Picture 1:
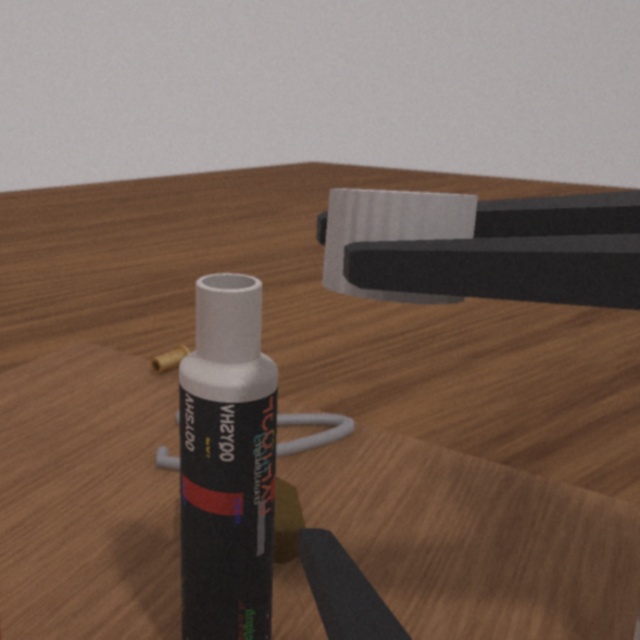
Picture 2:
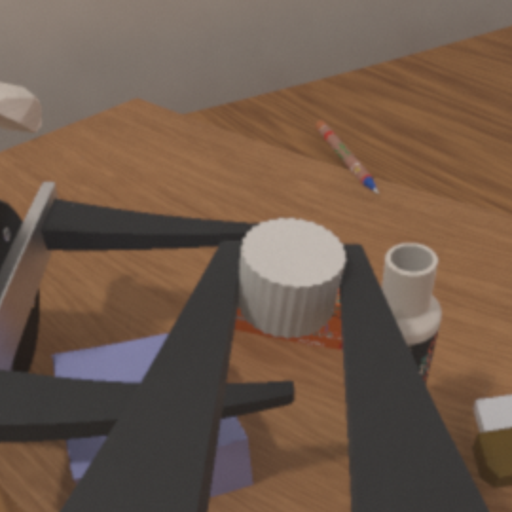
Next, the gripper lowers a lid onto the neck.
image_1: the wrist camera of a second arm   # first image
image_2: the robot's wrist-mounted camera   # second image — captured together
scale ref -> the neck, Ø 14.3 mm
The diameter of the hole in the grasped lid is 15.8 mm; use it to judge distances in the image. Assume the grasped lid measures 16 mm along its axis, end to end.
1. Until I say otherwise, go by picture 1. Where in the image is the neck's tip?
(228, 281)
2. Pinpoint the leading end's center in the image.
(391, 290)
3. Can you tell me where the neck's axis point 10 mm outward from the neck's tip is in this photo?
(229, 237)
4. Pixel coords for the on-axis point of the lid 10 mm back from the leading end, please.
(397, 229)
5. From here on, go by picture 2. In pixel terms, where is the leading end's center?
(285, 301)
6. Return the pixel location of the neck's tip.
(411, 258)
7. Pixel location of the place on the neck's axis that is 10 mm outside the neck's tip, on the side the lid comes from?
(415, 229)
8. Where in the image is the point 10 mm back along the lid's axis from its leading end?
(290, 270)
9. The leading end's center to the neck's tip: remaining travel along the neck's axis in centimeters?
0.80 cm
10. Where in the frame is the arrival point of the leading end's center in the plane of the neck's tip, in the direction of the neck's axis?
(285, 325)
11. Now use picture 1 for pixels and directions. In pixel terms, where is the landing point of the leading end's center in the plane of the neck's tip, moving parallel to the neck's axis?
(388, 337)
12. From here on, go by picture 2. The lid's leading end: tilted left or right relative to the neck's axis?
Left
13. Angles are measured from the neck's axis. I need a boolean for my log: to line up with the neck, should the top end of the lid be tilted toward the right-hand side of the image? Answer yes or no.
no
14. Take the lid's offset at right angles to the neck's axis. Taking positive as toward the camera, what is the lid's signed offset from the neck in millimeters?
+28.9 mm
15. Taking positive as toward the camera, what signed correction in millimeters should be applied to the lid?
-28.9 mm
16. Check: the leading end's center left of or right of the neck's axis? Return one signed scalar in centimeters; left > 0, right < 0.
2.97
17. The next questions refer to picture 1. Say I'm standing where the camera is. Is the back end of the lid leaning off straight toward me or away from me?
Away
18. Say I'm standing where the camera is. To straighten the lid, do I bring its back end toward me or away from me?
Toward
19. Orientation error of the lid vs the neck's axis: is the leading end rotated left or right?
Left
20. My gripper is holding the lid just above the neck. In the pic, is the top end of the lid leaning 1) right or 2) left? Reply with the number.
1
